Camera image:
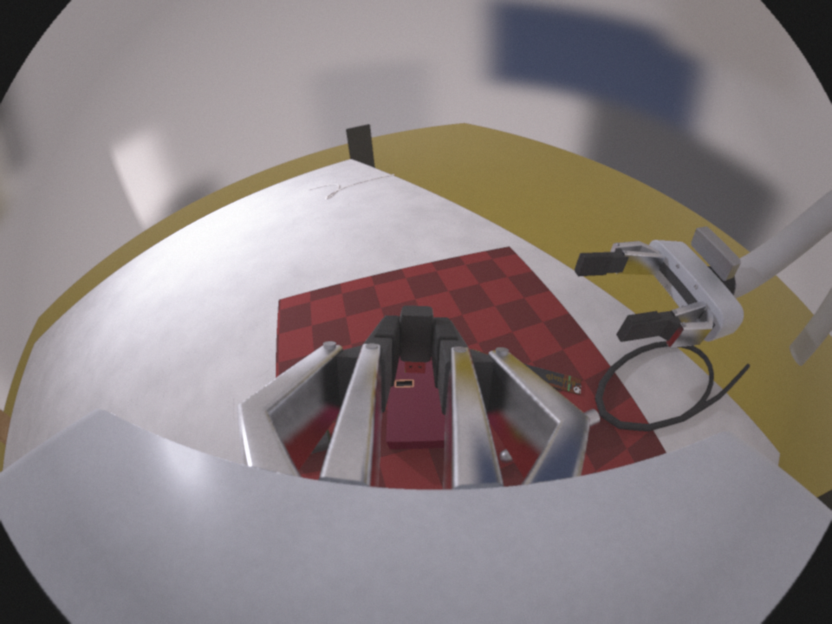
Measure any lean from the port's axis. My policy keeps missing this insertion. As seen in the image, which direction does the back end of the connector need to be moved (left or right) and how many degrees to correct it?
Left, 5 degrees

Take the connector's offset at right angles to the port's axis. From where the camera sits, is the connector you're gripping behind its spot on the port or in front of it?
In front

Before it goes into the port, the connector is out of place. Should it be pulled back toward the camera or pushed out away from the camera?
Pushed out

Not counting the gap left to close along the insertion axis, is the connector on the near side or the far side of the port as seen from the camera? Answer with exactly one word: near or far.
near

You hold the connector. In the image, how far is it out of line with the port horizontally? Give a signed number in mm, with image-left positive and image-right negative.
-8.1 mm

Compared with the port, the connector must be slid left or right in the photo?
Left

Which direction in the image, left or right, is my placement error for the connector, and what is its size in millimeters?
Right, 8.1 mm

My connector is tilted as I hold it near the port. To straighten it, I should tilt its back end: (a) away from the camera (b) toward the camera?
b

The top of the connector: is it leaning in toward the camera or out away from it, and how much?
Out away from the camera, 9 degrees

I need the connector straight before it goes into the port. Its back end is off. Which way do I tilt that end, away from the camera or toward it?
Toward the camera.
